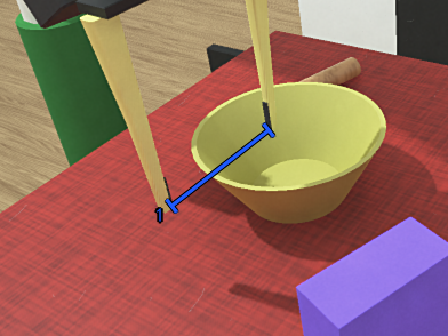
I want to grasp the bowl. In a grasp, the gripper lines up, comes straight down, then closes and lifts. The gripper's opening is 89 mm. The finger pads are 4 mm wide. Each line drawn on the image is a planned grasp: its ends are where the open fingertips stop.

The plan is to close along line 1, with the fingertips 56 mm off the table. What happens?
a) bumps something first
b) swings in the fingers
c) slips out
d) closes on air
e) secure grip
d
